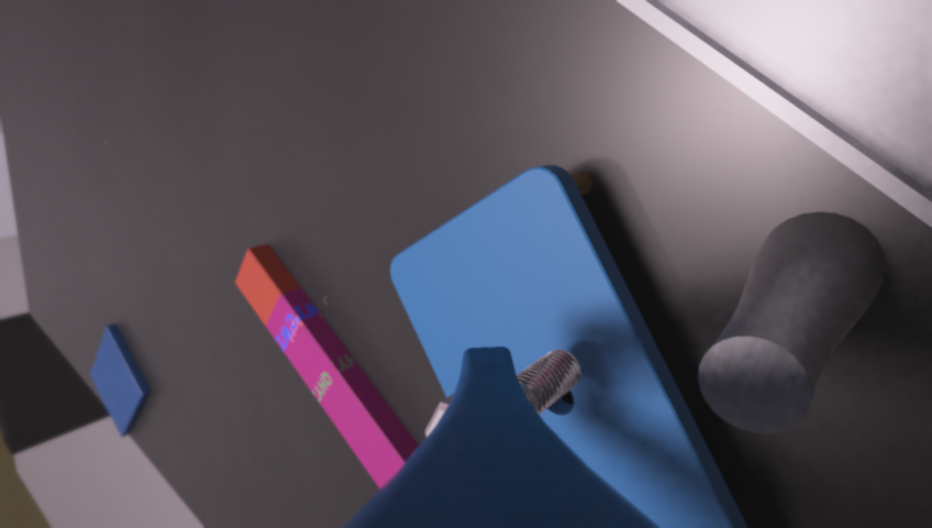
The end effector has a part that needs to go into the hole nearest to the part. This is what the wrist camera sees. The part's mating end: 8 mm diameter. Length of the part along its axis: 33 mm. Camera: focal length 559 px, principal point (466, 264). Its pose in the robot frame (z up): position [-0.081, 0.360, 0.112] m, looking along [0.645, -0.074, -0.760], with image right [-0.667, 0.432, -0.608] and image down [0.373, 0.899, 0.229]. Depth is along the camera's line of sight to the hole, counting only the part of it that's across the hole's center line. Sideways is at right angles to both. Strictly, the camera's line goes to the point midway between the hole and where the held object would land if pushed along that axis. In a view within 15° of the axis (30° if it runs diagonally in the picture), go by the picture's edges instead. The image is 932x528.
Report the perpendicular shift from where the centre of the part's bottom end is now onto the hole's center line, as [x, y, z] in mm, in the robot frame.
[9.9, 6.9, 0.0]
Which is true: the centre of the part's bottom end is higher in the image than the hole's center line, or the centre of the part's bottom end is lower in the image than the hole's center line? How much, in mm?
4 mm higher
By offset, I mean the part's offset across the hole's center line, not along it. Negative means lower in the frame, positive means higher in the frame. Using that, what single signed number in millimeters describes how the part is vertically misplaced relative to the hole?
+4 mm
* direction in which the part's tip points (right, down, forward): [0.61, -0.23, 0.75]
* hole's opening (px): (556, 397)
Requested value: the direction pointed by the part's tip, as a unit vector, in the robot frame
[-0.01, 0.01, -1.00]
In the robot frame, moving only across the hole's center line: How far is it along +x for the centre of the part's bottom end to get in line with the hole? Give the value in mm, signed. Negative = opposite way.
10
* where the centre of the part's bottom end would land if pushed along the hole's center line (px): (579, 355)
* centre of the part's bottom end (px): (563, 367)
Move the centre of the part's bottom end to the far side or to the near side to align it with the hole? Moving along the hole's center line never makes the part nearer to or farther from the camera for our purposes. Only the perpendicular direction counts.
far side
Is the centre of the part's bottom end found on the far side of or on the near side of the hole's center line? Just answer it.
near side
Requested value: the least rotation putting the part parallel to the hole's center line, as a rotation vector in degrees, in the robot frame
[0, 0, 0]
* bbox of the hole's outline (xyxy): [539, 378, 573, 415]
